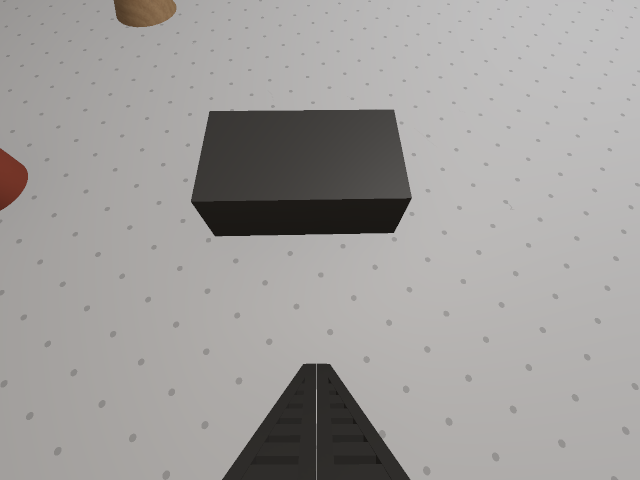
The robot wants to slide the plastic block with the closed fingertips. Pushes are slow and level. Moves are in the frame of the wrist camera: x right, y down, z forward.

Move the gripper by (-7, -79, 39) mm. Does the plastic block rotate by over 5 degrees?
No.

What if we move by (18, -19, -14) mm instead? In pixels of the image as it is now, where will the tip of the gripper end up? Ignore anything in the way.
(375, 342)

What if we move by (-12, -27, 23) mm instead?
(288, 292)
